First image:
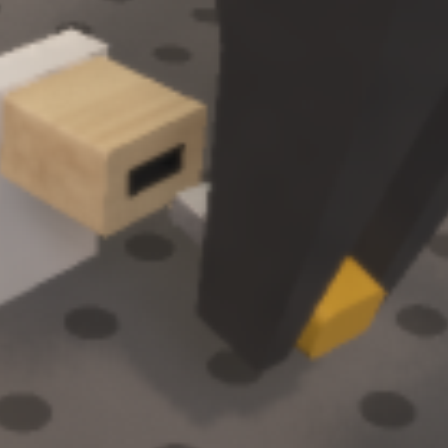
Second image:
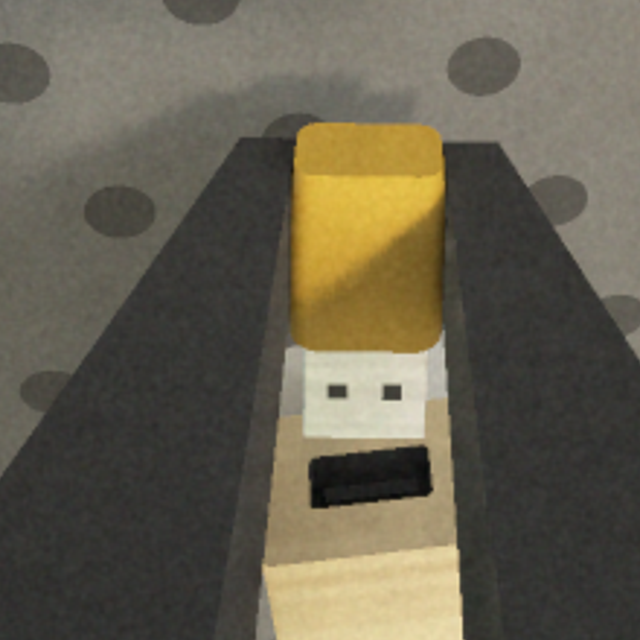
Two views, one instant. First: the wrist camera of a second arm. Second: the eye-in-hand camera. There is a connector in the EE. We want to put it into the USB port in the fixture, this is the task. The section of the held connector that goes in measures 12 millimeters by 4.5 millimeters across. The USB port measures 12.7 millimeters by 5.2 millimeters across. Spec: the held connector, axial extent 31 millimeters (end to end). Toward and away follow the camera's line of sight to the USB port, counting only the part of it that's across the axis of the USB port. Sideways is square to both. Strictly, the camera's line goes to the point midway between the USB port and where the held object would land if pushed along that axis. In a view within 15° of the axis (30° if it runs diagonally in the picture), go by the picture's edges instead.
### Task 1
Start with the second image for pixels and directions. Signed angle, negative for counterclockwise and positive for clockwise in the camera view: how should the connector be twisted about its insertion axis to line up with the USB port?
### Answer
-3.8°

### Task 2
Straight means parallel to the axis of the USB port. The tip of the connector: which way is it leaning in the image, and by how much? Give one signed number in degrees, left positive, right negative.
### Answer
6.4°

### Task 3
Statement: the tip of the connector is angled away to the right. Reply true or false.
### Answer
false

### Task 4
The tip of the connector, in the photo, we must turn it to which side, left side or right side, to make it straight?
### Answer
right

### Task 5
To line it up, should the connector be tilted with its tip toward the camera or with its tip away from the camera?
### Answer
Tilt it 10.7° with its tip away from the camera.
